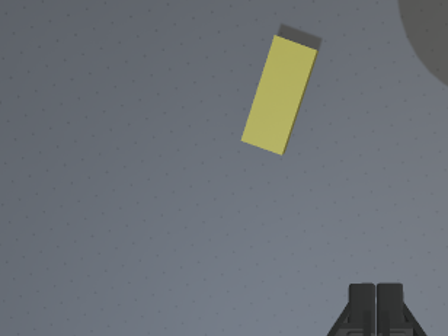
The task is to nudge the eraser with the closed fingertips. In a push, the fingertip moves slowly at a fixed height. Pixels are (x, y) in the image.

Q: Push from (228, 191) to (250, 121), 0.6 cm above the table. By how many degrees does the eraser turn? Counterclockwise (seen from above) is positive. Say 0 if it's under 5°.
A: -9
